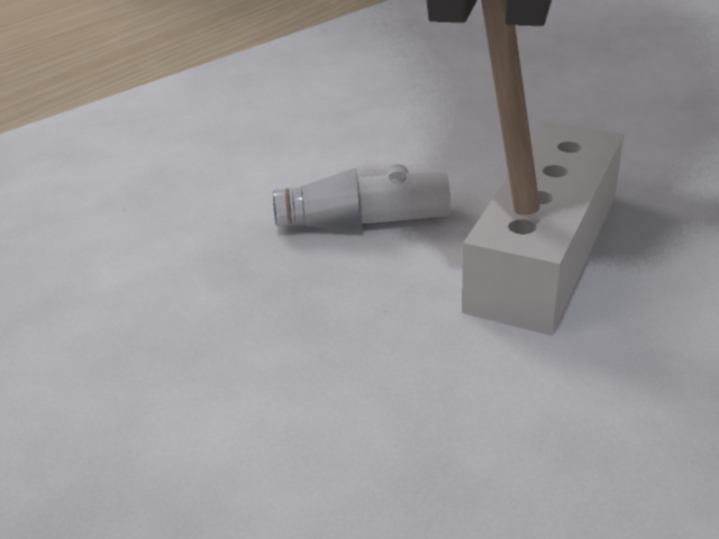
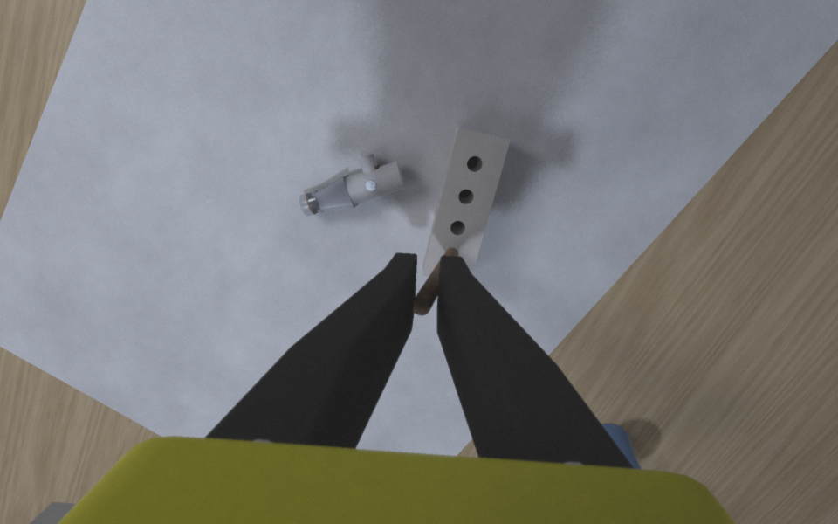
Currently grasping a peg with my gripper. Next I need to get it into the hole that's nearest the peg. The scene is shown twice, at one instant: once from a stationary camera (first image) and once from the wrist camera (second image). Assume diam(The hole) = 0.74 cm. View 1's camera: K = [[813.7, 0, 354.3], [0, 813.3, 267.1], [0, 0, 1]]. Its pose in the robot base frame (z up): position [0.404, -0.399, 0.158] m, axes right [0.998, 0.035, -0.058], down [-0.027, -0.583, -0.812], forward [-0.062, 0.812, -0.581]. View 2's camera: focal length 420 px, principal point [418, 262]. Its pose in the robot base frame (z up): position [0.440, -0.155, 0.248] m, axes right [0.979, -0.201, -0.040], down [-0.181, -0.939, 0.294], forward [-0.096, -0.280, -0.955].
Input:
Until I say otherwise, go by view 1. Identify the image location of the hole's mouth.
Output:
[522, 226]

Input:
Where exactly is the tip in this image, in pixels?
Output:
[527, 208]

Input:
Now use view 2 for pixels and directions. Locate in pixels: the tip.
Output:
[451, 254]

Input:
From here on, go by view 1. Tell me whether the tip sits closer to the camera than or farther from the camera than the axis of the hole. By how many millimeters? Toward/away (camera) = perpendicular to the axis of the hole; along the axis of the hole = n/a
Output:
3.1 mm farther

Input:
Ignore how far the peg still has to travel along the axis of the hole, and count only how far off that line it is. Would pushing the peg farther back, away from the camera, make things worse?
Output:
Yes

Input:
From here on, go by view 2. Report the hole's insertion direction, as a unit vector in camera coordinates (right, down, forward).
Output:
[0.04, -0.29, 0.96]

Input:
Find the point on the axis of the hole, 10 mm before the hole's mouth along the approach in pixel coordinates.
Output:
[450, 263]

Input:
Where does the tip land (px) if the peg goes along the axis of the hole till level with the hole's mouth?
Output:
[451, 252]

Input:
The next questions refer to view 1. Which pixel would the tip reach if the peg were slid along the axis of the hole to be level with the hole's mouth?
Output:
[526, 220]

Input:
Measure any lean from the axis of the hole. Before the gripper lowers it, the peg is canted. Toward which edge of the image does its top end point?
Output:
Left

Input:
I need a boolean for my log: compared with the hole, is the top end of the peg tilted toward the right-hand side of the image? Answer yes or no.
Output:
no

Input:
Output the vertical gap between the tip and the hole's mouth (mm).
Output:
3.9

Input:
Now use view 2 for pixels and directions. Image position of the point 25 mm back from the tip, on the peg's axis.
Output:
[443, 268]

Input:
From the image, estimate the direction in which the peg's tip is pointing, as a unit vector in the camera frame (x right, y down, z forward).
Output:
[0.23, -0.28, 0.93]

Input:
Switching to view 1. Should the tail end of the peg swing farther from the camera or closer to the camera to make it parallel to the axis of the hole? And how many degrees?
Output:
1° closer

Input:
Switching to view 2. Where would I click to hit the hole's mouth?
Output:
[449, 257]

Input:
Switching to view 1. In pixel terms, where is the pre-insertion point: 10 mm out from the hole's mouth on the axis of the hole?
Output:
[524, 194]

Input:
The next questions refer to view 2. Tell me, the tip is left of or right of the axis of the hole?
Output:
Right
